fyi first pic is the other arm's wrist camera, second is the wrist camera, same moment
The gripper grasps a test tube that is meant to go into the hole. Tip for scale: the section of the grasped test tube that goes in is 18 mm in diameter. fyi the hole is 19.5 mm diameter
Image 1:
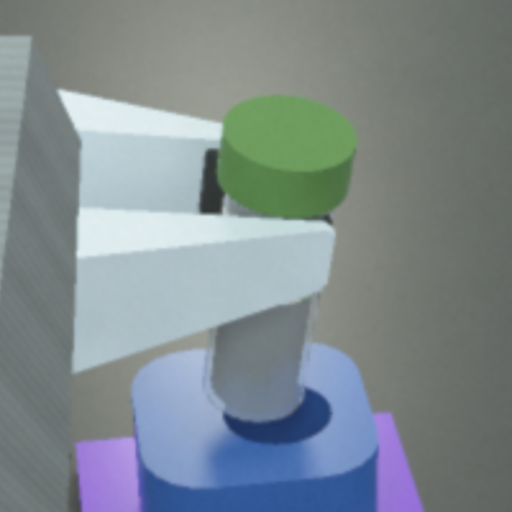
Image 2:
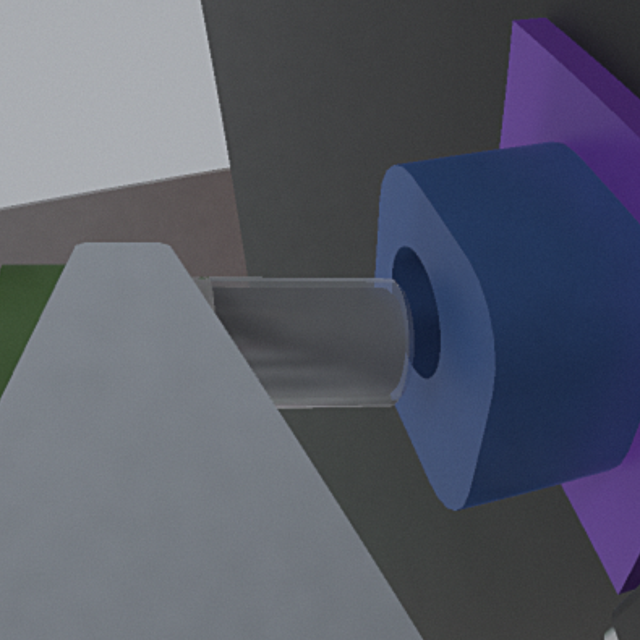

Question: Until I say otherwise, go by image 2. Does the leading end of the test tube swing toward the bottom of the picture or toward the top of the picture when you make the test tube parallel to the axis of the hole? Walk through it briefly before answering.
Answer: Leading end at (395, 342)
50 mm back along its center line: (37, 343)
If it were straight, that would be at (43, 408)
The difference has a component of 65.0 px toward the top of the picture
At about 7.33 px/mm, that's 65.0 / 7.33 = 8.9 mm
Its back end leans asin(8.9 / 50) = 10° that way, so its leading end points toward the bottom of the picture
Answer: Up
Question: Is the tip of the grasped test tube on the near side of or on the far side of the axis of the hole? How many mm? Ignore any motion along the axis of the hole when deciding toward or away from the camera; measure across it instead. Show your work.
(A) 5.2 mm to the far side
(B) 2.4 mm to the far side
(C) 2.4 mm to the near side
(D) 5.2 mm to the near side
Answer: Image 2: leading end at (395, 342), hole at (414, 312)
Image 1: leading end at (252, 391), hole at (277, 412)
Let g be the gap along the axis, d the offset away from image 2's camera, and s the offset downward in image 2
s ≈ 3.6 mm
In image 2 it looks 3.5 mm out along the axis: 0.95 g + 0.32 d = 3.5
In image 1 it looks -4.3 mm across the axis (right is positive): 0.61 d - 0.79 s = -4.3
Solving: g = 4.5 mm, d = -2.4 mm
Answer: C
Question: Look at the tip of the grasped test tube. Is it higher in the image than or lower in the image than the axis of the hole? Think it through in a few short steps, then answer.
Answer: Leading end at (395, 342), hole at (414, 312)
Gap along the axis ≈ 4.5 mm
Pushed straight in, it lands at (424, 336)
Its miss has a component of 25.4 px toward the bottom of the picture
Scale that way ≈ 6.99 px/mm
Offset = 25.4 / 6.99 = 3.6 mm
Answer: Lower
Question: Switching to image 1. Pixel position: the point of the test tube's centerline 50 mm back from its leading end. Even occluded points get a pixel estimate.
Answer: (286, 156)
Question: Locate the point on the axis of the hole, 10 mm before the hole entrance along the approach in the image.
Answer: (276, 365)
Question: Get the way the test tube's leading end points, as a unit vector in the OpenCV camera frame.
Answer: [-0.13, 0.77, 0.63]
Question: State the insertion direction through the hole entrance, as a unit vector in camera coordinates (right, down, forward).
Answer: [0.00, 0.84, 0.54]
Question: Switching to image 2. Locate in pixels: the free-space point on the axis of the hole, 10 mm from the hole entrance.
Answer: (350, 325)
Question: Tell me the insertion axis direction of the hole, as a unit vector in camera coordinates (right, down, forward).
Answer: [0.98, -0.18, 0.00]
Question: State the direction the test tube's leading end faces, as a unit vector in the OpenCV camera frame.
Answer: [1.00, 0.00, 0.00]
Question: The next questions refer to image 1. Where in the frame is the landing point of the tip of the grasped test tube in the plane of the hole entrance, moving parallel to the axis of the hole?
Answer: (253, 412)
